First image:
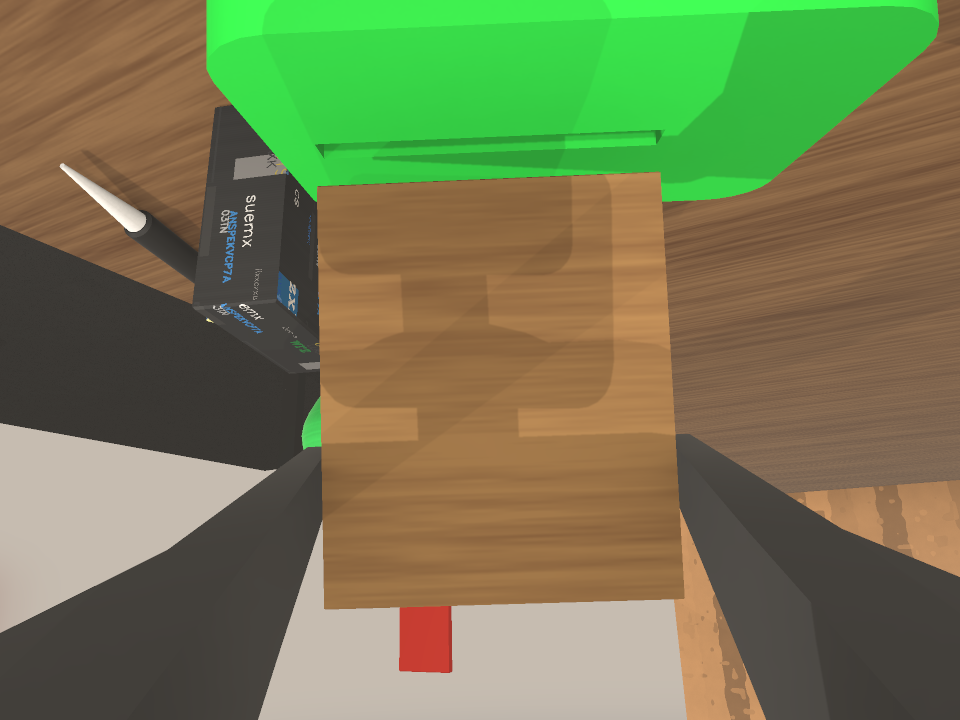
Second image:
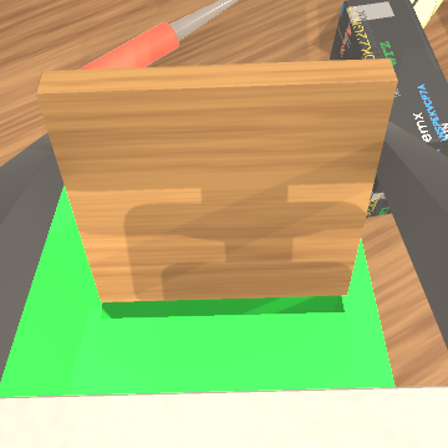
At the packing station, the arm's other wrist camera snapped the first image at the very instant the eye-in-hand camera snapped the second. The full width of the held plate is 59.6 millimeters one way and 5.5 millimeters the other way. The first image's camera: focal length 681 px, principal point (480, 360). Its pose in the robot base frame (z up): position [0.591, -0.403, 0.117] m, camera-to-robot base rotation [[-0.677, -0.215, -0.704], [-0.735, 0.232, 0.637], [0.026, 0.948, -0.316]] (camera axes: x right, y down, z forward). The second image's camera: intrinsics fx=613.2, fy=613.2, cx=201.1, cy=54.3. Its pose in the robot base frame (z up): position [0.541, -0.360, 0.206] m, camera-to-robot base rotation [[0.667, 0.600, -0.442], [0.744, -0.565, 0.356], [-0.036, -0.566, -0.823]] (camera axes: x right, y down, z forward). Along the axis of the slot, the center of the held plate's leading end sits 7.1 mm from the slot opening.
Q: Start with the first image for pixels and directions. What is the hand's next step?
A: It's lined up and straight, so slide it straight in.
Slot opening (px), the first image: (489, 144)
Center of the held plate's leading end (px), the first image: (487, 183)
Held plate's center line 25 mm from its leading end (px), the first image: (493, 323)
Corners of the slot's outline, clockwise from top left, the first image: (314, 144), (665, 129), (656, 145), (324, 158)
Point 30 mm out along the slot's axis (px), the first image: (495, 311)
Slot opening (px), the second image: (221, 302)
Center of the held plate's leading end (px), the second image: (223, 288)
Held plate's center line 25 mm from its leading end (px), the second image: (221, 231)
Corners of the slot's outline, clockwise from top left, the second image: (103, 293), (340, 286), (344, 312), (100, 318)
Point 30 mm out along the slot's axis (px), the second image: (219, 237)
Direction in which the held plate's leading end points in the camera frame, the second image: [0.04, 0.75, 0.66]
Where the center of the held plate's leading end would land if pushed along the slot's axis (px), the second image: (223, 302)
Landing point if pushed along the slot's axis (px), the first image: (486, 144)
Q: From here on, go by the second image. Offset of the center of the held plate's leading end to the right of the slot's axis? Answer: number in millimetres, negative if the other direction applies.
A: 0
